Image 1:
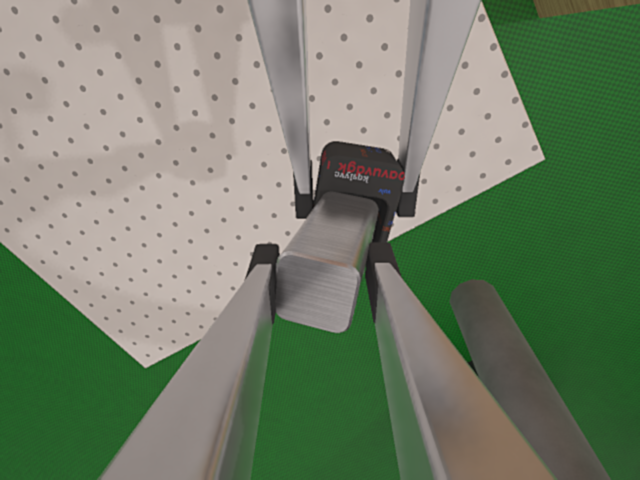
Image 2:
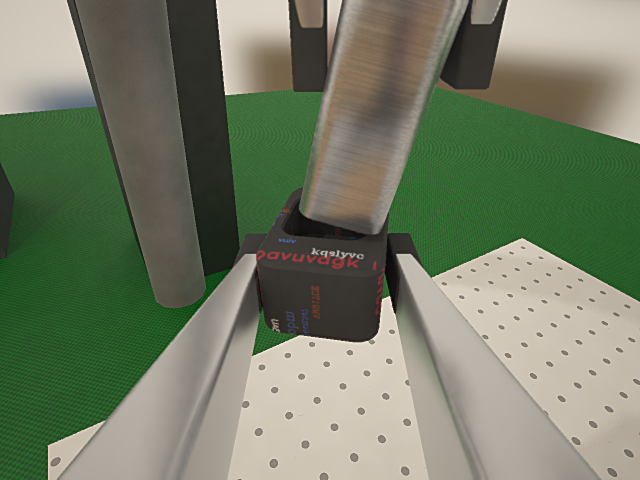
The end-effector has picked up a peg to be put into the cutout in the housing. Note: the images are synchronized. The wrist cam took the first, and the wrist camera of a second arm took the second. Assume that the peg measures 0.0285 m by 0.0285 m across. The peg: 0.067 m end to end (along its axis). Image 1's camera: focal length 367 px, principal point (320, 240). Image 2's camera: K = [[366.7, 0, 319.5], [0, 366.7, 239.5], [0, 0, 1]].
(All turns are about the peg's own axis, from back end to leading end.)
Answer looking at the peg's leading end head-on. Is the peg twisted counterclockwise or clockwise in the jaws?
Counterclockwise
